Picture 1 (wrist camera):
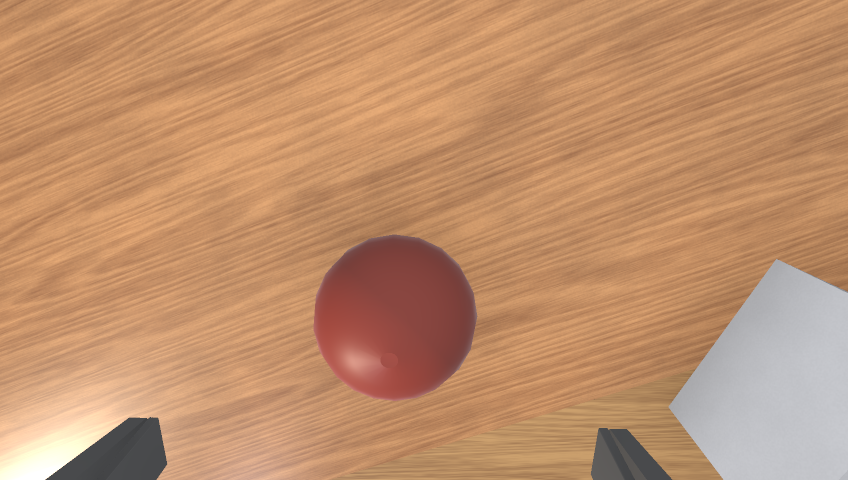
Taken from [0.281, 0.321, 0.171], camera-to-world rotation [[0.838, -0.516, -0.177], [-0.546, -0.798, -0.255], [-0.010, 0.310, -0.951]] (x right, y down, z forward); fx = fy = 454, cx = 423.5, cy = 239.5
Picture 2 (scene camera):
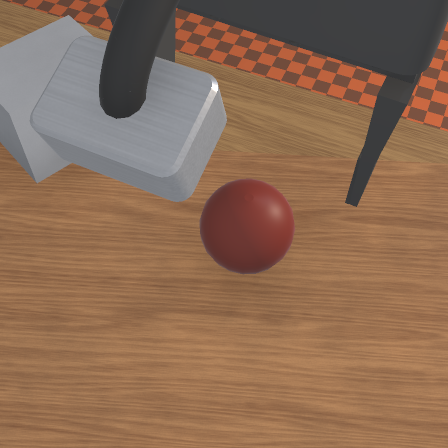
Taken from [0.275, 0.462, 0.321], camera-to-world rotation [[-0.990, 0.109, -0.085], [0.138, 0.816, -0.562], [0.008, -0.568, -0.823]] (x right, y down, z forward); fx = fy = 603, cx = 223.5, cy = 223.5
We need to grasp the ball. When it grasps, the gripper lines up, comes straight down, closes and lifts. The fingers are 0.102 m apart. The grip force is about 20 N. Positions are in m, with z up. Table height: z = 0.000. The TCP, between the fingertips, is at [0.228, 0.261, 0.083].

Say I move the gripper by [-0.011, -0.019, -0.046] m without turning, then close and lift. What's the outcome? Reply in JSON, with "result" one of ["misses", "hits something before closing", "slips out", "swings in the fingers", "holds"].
{"result": "slips out"}
